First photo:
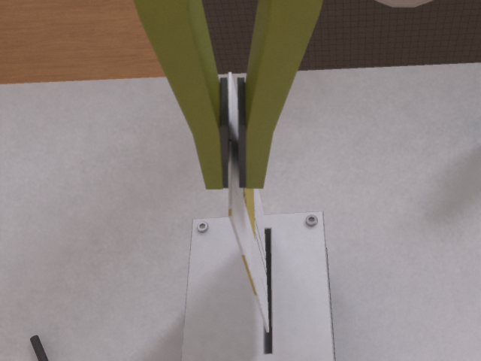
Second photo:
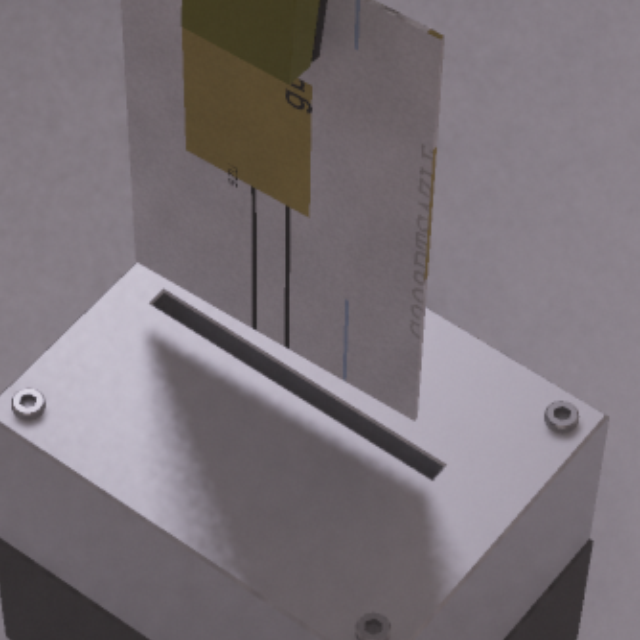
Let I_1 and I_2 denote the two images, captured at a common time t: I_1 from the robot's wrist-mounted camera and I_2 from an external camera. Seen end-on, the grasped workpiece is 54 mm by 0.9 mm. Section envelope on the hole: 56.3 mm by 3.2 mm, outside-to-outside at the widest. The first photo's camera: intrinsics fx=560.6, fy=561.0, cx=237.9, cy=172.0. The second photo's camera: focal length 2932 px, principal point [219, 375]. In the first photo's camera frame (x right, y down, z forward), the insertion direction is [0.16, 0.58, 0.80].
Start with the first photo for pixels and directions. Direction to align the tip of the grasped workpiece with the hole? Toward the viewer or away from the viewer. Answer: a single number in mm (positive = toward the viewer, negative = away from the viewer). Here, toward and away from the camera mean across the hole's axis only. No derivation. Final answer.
+4.1

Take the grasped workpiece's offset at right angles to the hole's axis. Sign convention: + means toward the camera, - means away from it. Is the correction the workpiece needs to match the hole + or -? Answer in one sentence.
The correction is +.

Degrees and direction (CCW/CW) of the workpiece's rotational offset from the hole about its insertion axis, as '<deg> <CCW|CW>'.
2 CCW

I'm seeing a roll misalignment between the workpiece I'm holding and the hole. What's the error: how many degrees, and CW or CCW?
2° CCW

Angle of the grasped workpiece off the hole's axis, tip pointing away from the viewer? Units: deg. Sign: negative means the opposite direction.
0

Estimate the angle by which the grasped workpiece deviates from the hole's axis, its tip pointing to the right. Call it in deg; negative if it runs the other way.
0
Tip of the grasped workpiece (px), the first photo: [265, 268]
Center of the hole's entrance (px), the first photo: [267, 286]
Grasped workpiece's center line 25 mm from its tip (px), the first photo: [257, 239]
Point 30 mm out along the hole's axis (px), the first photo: [258, 253]
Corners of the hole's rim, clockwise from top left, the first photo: [263, 228], [270, 228], [272, 353], [263, 353]
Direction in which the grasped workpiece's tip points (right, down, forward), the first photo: [0.16, 0.58, 0.80]
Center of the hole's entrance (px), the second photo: [294, 382]
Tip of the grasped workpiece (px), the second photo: [273, 338]
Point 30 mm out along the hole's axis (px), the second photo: [296, 264]
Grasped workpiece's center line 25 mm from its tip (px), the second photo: [274, 238]
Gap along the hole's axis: 8.1 mm
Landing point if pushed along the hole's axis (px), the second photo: [273, 369]
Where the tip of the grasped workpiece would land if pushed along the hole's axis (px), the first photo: [267, 277]
